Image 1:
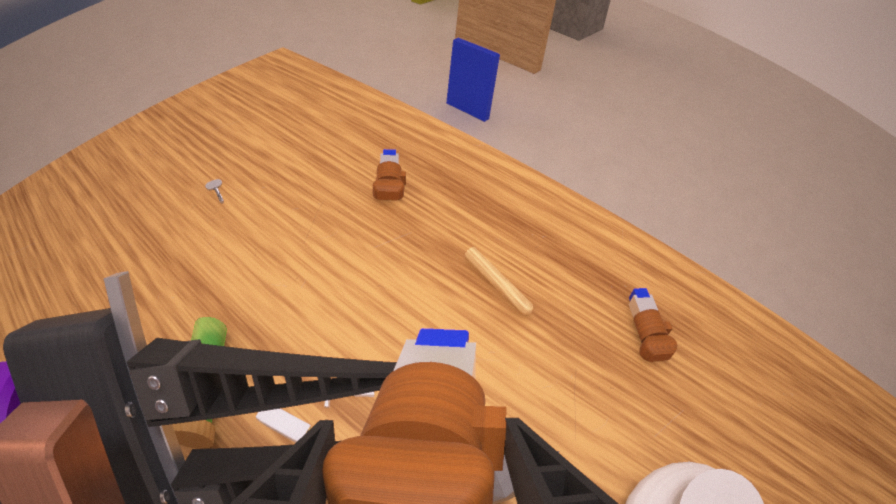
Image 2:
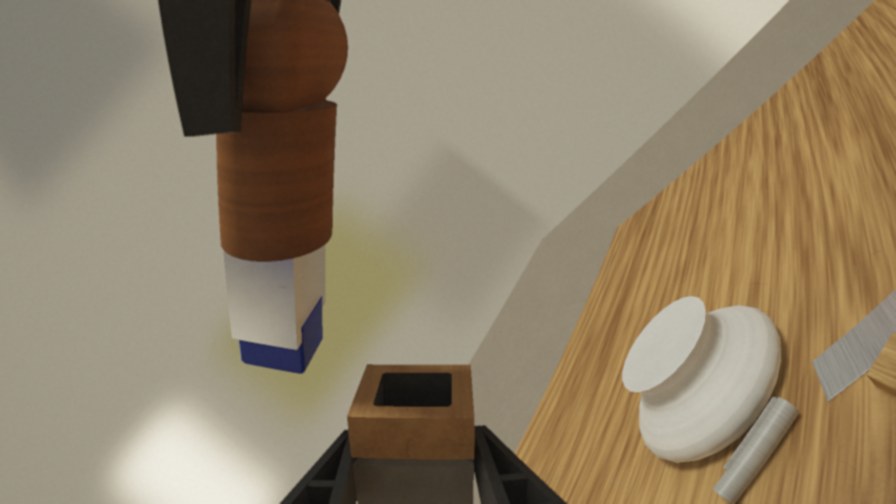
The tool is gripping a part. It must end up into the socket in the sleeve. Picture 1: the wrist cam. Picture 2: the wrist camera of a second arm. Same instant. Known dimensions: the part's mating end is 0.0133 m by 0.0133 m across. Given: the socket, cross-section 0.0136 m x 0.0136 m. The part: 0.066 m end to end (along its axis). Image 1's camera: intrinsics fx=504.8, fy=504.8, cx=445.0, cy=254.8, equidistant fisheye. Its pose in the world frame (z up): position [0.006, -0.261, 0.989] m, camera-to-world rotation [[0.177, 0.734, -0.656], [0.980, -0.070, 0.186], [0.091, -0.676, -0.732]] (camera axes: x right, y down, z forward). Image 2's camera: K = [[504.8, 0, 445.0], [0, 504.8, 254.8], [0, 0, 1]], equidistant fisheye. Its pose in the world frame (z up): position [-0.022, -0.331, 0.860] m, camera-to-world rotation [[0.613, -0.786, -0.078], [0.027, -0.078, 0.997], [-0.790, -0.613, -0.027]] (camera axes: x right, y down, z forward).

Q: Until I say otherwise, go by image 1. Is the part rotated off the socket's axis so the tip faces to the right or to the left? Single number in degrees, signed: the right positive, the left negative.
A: 10
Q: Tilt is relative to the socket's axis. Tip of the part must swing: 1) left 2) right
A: 1
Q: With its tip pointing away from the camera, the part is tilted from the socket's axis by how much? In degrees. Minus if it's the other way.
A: -6
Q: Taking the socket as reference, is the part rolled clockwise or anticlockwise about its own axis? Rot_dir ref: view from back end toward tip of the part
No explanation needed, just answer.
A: clockwise
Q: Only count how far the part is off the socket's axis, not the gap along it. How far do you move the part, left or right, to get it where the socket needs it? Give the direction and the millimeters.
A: 7.4 mm left
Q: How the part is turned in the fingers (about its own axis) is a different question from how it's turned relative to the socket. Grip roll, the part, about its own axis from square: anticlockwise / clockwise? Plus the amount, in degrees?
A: 1 deg anticlockwise
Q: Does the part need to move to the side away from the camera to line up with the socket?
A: Yes
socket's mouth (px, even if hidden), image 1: (425, 429)
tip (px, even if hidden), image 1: (444, 350)
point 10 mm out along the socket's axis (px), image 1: (426, 446)
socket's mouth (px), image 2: (414, 388)
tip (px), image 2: (283, 351)
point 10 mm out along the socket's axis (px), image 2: (412, 338)
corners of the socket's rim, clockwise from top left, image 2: (382, 372), (452, 372), (451, 407), (372, 406)
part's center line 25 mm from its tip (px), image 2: (277, 233)
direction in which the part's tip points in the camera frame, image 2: [-0.10, 0.92, 0.38]
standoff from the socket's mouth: 4.1 mm
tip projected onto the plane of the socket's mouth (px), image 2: (285, 369)
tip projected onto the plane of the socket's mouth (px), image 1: (443, 345)
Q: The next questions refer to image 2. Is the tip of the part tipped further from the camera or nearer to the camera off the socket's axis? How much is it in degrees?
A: 11 deg further
